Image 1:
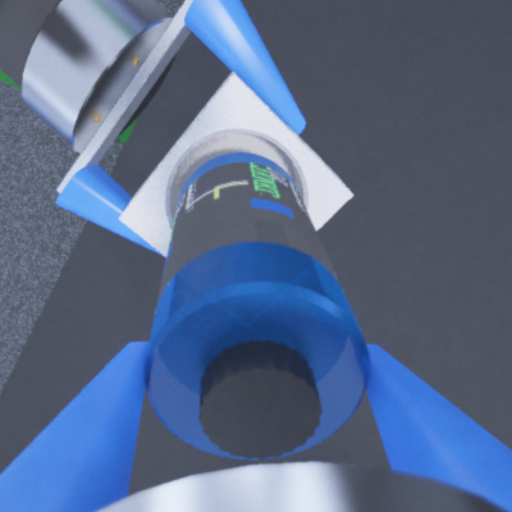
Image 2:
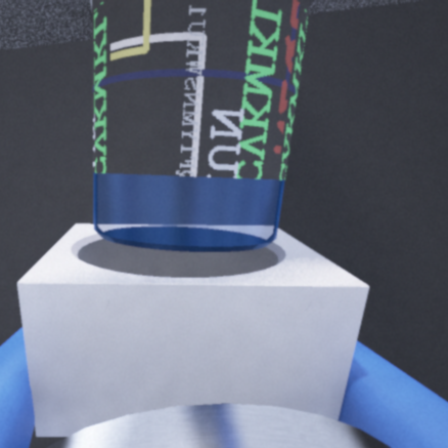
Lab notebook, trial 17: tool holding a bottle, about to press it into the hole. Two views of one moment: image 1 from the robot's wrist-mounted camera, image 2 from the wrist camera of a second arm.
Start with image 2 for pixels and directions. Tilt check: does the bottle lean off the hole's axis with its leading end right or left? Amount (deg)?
left, 1°

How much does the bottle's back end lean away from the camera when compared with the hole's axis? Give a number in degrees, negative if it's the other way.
4

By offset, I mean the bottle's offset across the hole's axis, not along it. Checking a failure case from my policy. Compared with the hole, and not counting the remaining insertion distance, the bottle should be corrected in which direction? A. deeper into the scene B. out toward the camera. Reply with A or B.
B

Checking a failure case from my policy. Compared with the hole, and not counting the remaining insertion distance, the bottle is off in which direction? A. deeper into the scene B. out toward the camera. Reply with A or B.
A

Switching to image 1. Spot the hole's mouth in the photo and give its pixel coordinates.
[236, 205]

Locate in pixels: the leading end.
[238, 215]

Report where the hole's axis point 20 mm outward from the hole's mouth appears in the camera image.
[236, 217]

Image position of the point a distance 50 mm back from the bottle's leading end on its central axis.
[243, 257]

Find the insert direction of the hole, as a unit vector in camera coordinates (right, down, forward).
[0.03, -0.50, 0.87]

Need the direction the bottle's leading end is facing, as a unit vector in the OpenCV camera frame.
[0.00, -0.55, 0.84]

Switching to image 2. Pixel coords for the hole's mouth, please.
[176, 245]

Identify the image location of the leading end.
[183, 236]

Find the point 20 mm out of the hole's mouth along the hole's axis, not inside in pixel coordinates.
[178, 185]

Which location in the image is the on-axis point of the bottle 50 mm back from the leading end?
[193, 74]

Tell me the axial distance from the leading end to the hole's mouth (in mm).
2.4 mm

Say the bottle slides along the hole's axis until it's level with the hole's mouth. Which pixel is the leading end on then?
[182, 243]

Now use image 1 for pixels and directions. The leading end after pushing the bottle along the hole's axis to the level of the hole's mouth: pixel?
[238, 214]

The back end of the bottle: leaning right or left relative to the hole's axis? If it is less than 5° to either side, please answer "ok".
ok

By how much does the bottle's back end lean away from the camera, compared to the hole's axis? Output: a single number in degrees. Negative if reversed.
4

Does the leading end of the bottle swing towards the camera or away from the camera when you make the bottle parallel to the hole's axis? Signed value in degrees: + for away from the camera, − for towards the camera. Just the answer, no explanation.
4
